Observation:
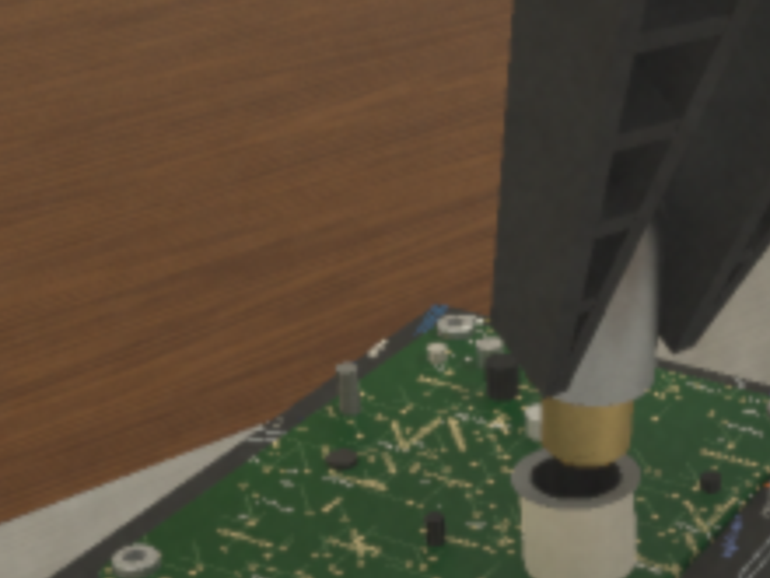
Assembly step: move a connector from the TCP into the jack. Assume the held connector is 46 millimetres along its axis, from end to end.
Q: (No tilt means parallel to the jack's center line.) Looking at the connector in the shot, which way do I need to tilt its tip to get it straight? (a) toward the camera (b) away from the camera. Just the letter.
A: a

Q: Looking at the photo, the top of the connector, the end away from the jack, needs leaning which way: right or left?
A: left
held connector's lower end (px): (584, 450)
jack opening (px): (576, 476)
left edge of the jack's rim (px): (529, 477)
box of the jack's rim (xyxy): [529, 452, 622, 500]
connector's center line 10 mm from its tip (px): (588, 393)
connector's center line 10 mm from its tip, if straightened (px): (582, 390)
